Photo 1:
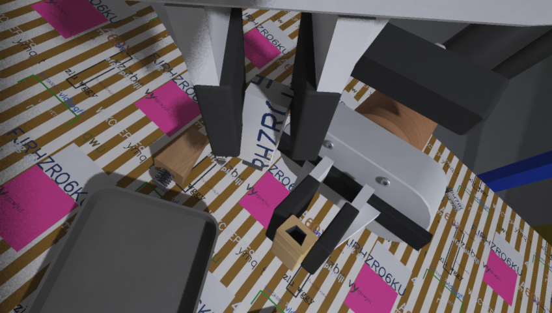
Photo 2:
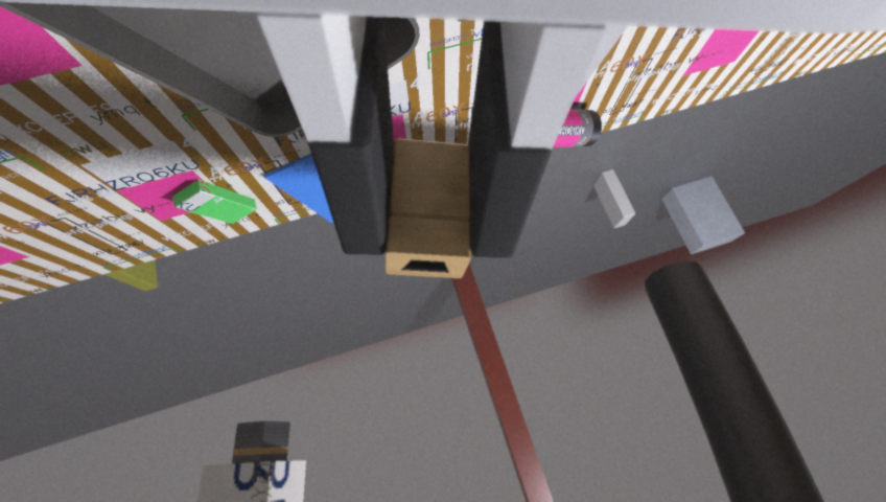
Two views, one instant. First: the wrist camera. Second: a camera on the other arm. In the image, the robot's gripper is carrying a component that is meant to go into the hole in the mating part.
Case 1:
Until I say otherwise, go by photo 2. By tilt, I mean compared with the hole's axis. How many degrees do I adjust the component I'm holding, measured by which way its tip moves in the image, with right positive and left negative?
3.2°
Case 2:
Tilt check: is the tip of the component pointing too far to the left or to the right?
left
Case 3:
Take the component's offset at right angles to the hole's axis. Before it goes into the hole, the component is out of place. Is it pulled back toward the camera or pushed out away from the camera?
Pushed out
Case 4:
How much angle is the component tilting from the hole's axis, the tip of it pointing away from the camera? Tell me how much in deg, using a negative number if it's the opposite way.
2.5
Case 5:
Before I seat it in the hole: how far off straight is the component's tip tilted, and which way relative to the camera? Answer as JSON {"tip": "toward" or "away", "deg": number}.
{"tip": "away", "deg": 2.5}
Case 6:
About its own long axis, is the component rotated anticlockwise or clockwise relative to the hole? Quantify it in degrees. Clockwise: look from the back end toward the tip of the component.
anticlockwise, 25.6°
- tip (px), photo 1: [254, 163]
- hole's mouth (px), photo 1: [297, 234]
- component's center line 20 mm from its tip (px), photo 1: [262, 126]
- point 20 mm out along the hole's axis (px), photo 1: [307, 212]
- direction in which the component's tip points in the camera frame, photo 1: [-0.20, 0.59, 0.78]
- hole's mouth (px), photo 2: [426, 266]
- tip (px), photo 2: [260, 422]
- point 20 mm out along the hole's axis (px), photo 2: [422, 380]
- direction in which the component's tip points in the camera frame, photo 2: [-0.05, -0.91, 0.42]
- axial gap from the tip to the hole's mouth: 0.027 m
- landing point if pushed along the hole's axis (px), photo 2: [286, 264]
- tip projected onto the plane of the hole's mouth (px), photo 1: [250, 198]
